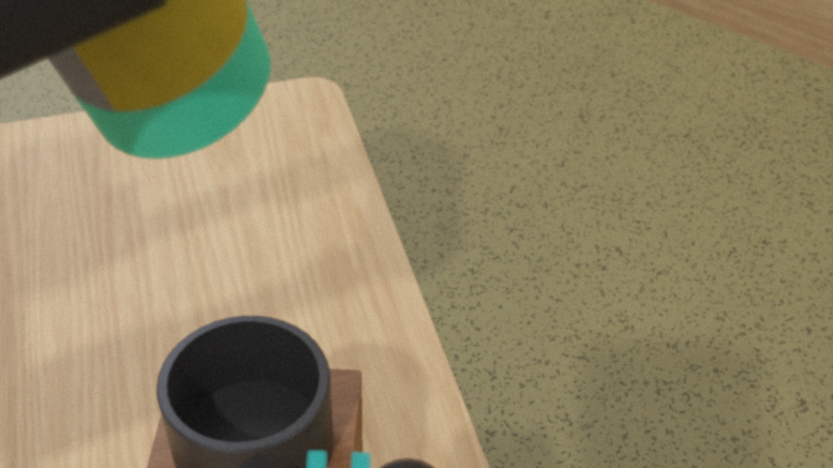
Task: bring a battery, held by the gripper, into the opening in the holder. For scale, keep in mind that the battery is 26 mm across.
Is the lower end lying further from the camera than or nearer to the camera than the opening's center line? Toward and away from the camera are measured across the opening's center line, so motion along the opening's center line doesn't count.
further

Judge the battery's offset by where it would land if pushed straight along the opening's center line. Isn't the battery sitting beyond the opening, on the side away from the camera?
Yes

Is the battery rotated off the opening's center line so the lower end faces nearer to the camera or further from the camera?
further

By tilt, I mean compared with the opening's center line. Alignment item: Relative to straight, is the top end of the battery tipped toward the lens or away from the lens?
The top end is tipped 9° toward the lens.

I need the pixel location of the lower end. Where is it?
(182, 85)

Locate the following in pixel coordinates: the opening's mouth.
(243, 378)

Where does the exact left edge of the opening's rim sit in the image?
(167, 391)

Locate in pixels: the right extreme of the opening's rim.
(318, 365)

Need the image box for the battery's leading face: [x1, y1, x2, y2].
[95, 16, 271, 160]

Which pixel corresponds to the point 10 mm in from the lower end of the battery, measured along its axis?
(153, 33)

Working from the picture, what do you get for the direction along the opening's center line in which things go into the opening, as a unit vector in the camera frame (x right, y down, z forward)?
[0.02, 0.68, 0.73]

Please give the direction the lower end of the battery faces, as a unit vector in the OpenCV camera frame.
[0.24, 0.50, 0.83]

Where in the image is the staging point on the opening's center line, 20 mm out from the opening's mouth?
(231, 301)

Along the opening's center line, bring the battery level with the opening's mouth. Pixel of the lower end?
(226, 346)

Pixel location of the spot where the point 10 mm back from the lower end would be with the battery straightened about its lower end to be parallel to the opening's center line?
(171, 22)

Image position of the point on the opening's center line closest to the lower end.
(202, 117)
